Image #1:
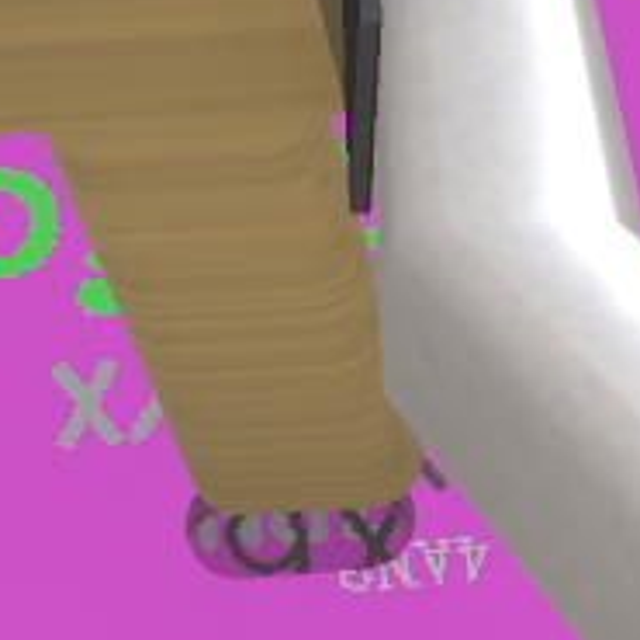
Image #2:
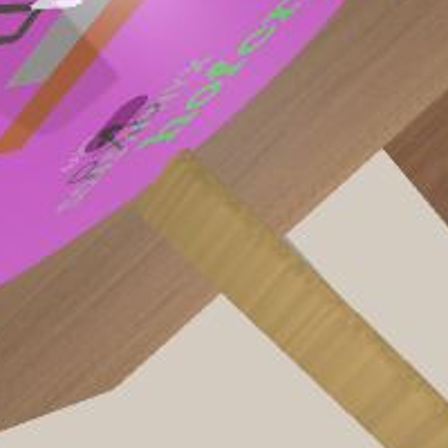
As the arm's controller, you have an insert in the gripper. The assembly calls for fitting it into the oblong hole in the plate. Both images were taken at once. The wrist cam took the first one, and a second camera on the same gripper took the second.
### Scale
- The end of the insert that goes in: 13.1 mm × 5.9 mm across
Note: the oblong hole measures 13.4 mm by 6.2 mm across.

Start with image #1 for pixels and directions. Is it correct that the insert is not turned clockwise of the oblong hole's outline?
No
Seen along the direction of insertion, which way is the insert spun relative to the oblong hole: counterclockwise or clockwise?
It's spun clockwise.
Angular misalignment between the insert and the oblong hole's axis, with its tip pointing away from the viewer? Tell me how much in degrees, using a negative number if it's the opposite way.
+1
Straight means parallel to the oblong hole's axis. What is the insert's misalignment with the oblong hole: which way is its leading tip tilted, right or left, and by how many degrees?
Right, 9 degrees
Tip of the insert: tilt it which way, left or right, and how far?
9° to the left
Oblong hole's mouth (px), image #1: [300, 521]
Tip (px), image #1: [305, 460]
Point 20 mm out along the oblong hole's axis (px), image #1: [312, 393]
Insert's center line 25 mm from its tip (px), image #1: [246, 288]
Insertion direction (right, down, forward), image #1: [-0.01, 0.52, 0.86]
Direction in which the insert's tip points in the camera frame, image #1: [0.14, 0.50, 0.85]
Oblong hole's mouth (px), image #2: [116, 124]
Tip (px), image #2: [163, 181]
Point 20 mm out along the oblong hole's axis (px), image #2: [210, 239]
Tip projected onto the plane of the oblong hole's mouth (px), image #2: [116, 124]
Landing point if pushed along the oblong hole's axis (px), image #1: [300, 519]
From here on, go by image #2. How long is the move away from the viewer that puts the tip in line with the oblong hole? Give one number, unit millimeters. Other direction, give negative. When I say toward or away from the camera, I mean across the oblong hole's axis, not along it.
0
